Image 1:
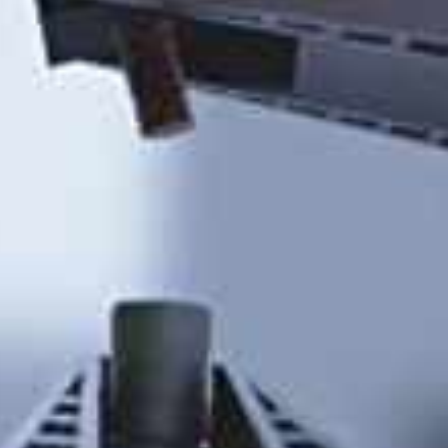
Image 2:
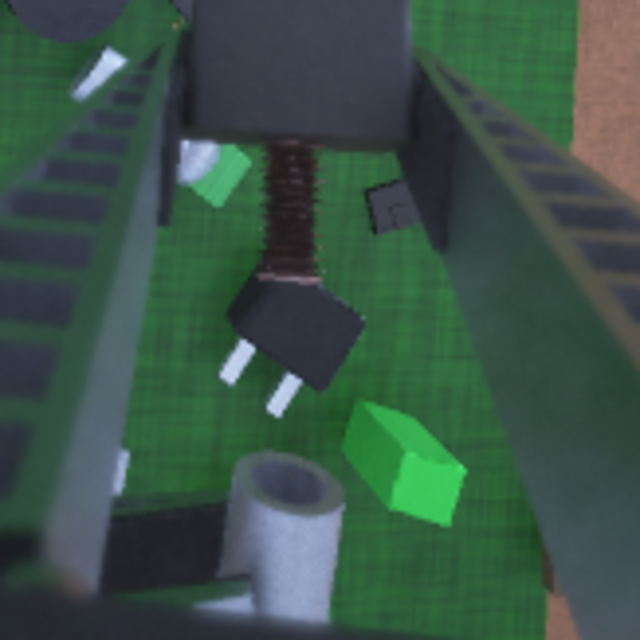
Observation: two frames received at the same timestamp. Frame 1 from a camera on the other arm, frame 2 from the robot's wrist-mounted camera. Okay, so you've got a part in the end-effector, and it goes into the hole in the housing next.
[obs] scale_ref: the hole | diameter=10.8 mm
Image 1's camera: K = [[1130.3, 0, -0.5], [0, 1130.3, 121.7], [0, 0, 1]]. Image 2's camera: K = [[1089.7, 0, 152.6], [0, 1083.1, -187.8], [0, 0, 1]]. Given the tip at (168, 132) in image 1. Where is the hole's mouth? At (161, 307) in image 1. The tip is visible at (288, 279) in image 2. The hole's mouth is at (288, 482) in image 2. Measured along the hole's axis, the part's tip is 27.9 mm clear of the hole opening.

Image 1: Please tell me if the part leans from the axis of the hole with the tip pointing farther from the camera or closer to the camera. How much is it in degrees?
farther, 7°
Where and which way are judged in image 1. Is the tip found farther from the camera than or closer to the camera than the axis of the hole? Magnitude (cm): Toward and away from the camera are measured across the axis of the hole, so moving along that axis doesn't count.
closer, 0.40 cm
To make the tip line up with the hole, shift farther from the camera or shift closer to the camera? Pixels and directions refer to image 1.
farther
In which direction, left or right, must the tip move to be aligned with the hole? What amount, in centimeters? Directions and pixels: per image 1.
left, 0.01 cm
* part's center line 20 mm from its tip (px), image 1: (137, 19)
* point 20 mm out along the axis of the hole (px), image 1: (165, 186)
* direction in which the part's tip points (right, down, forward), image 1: [0.22, 0.95, -0.22]
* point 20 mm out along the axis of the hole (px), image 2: (308, 340)
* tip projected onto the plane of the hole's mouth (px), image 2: (260, 476)
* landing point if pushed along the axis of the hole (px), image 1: (162, 303)
